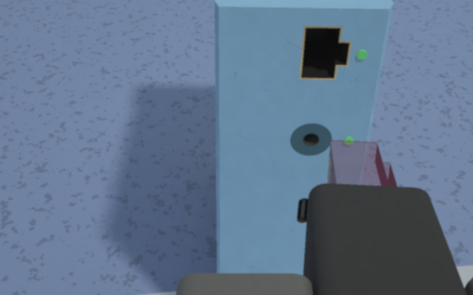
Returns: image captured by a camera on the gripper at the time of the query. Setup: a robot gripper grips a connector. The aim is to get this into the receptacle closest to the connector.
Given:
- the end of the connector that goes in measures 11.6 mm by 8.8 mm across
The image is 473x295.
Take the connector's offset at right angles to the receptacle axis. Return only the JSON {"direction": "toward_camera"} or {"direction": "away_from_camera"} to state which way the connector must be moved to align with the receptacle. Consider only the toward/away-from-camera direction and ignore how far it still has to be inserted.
{"direction": "away_from_camera"}

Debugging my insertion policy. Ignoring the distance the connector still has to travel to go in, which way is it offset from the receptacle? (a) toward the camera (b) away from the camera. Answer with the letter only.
a

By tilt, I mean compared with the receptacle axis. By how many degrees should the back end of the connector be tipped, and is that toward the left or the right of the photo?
2°, toward the right.

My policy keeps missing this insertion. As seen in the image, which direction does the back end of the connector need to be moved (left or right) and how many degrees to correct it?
Right, 2 degrees

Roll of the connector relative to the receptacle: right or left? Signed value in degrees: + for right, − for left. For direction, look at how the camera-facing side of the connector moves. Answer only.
-1

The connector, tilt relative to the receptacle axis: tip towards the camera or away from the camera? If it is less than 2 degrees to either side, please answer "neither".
Away
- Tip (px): [350, 174]
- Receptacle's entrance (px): [320, 53]
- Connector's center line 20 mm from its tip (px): [367, 272]
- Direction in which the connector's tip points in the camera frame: [0.07, -0.41, 0.91]
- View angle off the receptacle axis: 31 degrees
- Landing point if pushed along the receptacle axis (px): [320, 47]
